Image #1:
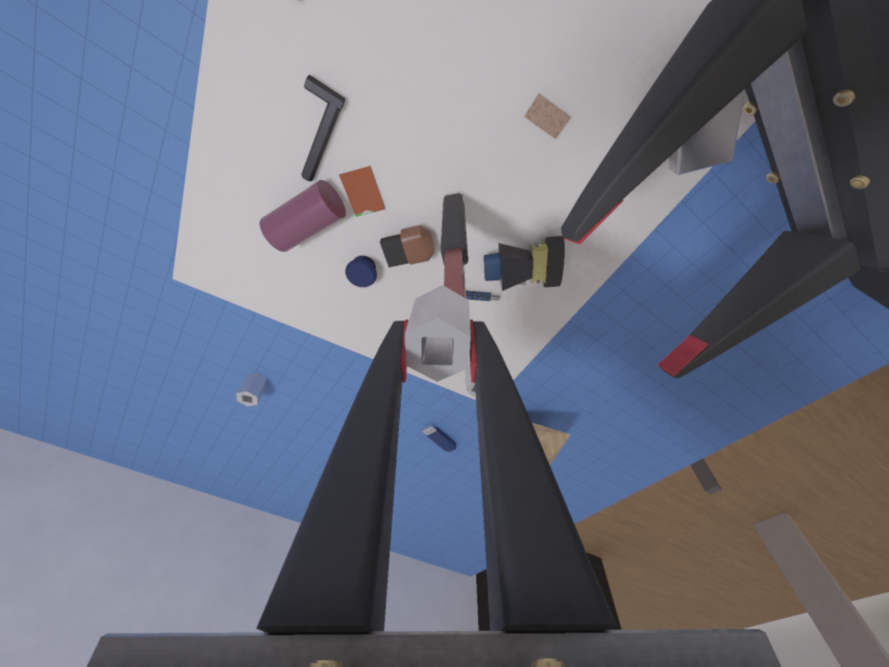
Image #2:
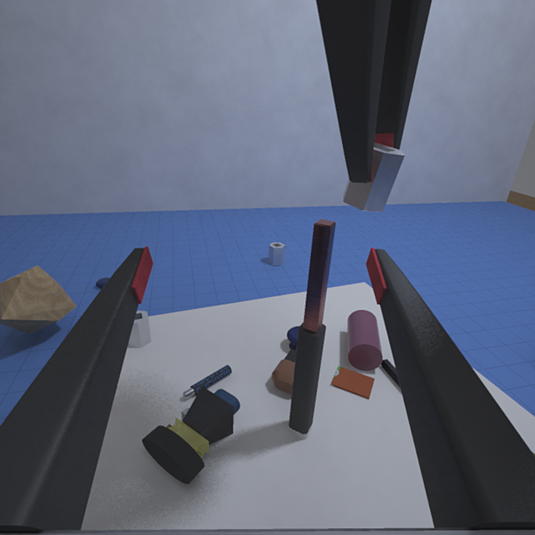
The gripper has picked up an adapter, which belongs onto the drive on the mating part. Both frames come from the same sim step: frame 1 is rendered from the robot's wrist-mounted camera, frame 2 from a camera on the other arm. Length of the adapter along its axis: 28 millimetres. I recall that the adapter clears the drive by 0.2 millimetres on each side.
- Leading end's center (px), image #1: (441, 313)
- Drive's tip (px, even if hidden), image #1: (455, 328)
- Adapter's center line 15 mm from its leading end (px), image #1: (439, 332)
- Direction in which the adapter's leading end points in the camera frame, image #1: [0.04, -0.47, 0.88]
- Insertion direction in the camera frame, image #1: [0.02, -0.61, 0.79]
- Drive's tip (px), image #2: (325, 222)
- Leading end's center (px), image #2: (362, 203)
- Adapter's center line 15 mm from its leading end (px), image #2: (372, 174)
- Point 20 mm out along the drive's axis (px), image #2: (329, 184)
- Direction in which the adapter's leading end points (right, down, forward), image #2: [-0.19, 0.85, 0.50]
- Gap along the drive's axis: 13 mm
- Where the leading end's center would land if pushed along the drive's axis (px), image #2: (358, 227)
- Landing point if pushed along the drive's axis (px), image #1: (442, 295)
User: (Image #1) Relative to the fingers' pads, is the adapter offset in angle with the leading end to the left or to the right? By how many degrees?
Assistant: 3° right
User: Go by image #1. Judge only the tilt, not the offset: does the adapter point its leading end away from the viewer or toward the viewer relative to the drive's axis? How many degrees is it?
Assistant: 10° away
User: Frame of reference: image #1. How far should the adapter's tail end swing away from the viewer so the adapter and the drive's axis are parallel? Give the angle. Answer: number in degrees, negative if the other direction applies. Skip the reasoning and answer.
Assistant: 10
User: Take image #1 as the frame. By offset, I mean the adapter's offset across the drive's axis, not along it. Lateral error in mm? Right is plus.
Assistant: -5 mm
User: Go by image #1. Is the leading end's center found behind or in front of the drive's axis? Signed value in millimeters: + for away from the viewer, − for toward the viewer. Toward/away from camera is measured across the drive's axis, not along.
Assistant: -17
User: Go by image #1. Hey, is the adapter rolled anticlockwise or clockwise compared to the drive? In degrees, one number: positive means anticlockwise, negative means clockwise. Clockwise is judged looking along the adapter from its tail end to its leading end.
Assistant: -13
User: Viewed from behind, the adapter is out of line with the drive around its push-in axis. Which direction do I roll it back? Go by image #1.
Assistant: Counterclockwise
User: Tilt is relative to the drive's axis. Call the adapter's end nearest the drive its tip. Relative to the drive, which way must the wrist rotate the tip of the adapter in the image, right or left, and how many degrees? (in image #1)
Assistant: Left, 2 degrees
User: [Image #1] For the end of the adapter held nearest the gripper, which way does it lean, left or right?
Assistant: left
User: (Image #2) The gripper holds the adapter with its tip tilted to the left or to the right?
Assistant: The tip is tilted to the left.
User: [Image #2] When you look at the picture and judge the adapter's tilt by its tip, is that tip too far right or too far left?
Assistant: The tip is too far left.
